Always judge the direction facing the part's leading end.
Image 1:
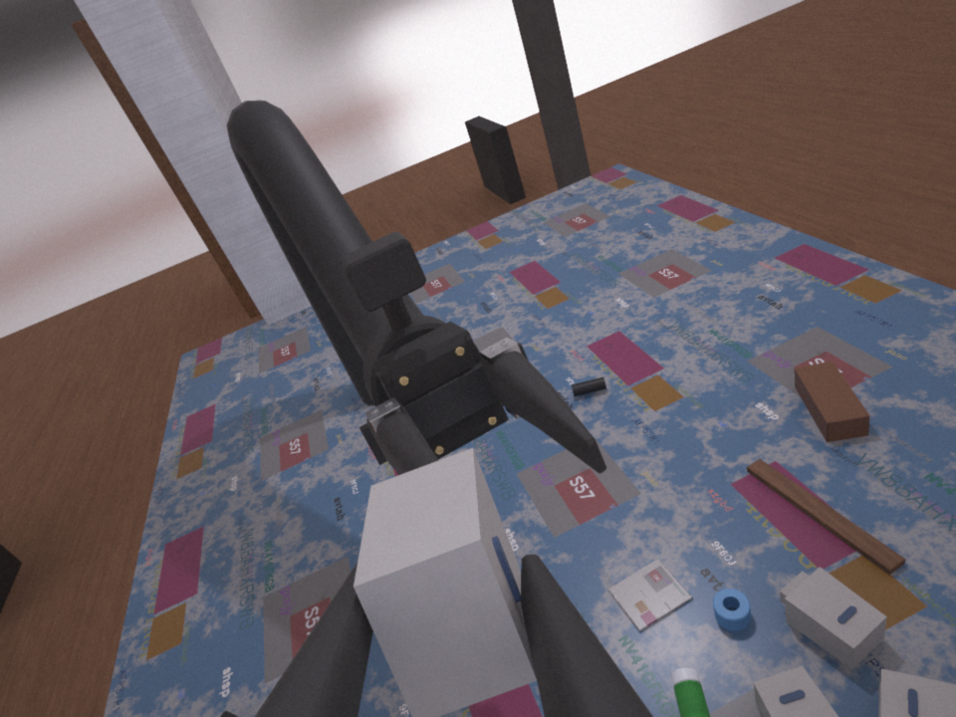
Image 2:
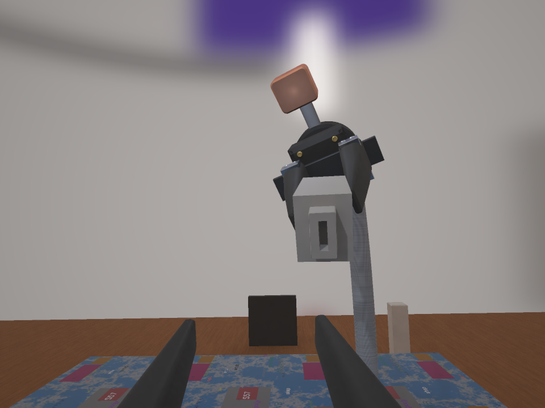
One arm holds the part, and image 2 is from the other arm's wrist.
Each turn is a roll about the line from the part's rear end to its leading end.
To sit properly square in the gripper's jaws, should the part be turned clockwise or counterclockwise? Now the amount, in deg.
20 degrees counterclockwise
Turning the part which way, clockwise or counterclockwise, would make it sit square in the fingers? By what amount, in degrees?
20 degrees counterclockwise
